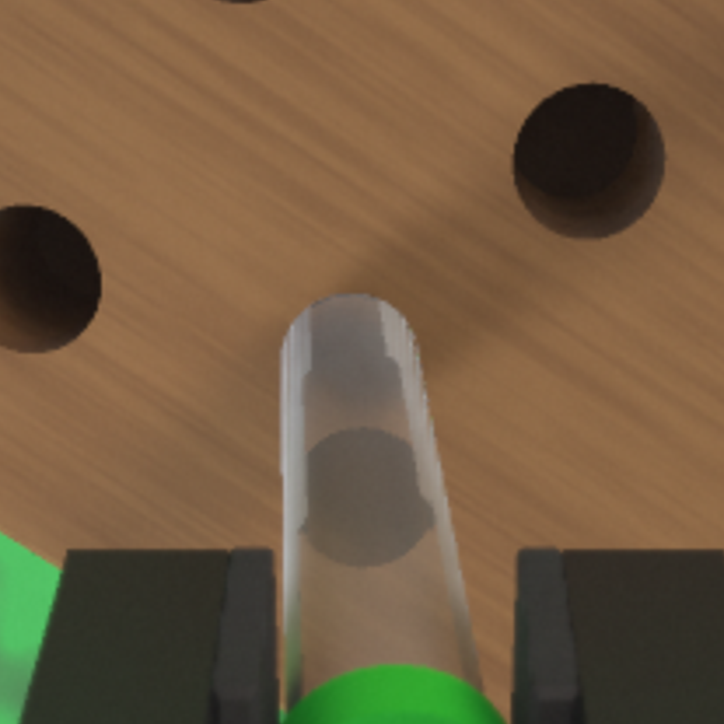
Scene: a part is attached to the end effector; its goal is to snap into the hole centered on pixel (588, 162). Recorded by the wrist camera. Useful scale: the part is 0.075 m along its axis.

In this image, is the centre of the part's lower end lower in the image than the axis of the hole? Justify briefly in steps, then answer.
Leading end at (349, 356), hole at (588, 162)
Gap along the axis ≈ 1.0 mm
Pushed straight in, it lands at (350, 354)
Its miss has a component of 193.4 px toward the bottom of the picture
Scale that way ≈ 12.45 px/mm
Offset = 193.4 / 12.45 = 15.5 mm
So: Yes
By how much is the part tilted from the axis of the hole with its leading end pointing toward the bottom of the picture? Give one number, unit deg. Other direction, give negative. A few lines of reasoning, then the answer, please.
Leading end at (349, 356)
50 mm back along its center line: (375, 615)
If it were straight, that would be at (297, 500)
The difference has a component of 116.9 px toward the bottom of the picture
At about 15.9 px/mm, that's 116.9 / 15.9 = 7.4 mm
Its tail end leans asin(7.4 / 50) = 9° that way, so its leading end points toward the top of the picture
So: -9
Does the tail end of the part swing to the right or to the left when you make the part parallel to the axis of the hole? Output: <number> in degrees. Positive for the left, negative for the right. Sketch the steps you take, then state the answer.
Leading end at (349, 356)
50 mm back along its center line: (375, 615)
If it were straight, that would be at (297, 500)
The difference has a component of 76.6 px to the right
At about 16.39 px/mm, that's 76.6 / 16.39 = 4.7 mm
Its tail end leans asin(4.7 / 50) = 5° that way, so its leading end points to the left
So: +5
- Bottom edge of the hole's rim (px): (586, 240)
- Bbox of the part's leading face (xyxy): [288, 296, 411, 414]
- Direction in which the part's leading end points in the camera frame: [-0.04, -0.48, 0.88]
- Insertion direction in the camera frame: [0.06, -0.34, 0.94]
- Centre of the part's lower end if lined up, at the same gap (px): (589, 163)
